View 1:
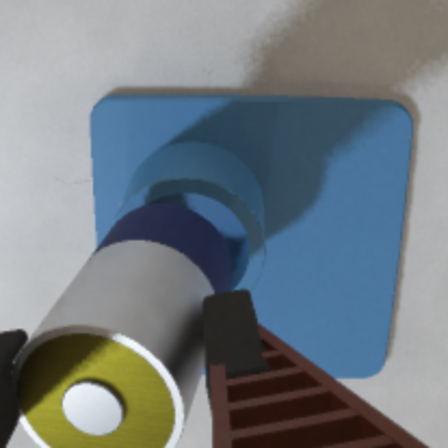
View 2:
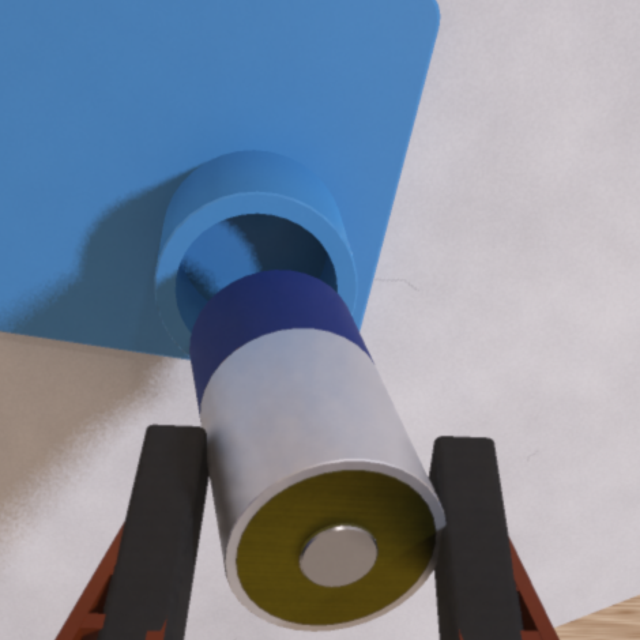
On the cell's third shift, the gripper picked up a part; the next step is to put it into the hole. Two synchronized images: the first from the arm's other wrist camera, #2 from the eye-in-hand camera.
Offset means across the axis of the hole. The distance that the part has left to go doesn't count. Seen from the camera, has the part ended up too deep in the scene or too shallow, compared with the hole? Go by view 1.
Too shallow
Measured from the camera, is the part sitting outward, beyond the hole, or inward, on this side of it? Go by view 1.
Inward
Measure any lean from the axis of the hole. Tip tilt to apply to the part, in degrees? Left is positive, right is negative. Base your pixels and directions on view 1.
+7°
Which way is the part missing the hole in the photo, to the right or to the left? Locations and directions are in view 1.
It's missing it to the left.
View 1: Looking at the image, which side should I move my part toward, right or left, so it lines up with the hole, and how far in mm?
Right, 4 mm
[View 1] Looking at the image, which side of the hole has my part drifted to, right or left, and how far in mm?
Left, 4 mm
